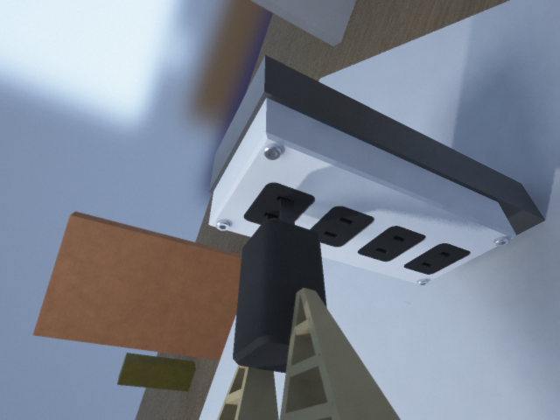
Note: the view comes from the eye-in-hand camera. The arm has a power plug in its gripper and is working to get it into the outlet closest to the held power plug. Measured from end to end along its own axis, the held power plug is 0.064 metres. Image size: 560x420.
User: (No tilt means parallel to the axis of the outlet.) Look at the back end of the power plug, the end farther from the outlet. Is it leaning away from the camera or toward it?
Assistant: Toward it
